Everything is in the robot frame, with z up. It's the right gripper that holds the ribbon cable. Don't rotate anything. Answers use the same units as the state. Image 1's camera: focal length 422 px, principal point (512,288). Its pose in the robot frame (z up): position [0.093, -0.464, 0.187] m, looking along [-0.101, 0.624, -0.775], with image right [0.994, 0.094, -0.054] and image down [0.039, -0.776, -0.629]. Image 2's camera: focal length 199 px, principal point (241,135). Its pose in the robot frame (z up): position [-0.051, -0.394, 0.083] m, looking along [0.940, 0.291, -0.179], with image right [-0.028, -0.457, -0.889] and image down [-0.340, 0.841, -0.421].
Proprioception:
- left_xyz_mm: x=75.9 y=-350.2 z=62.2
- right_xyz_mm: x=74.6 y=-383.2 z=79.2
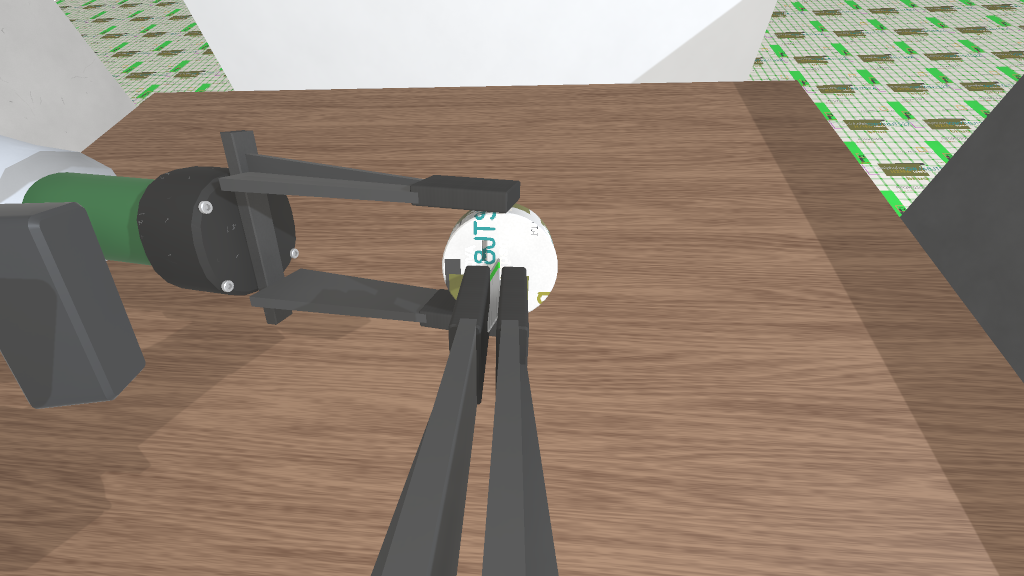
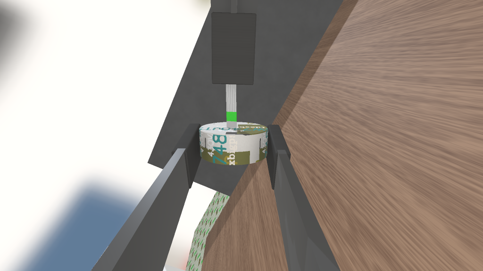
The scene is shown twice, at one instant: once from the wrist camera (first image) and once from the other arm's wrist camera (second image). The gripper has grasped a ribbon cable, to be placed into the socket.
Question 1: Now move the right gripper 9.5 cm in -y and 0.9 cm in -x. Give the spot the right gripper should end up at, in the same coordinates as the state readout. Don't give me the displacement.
x=65.6 y=-478.2 z=79.2
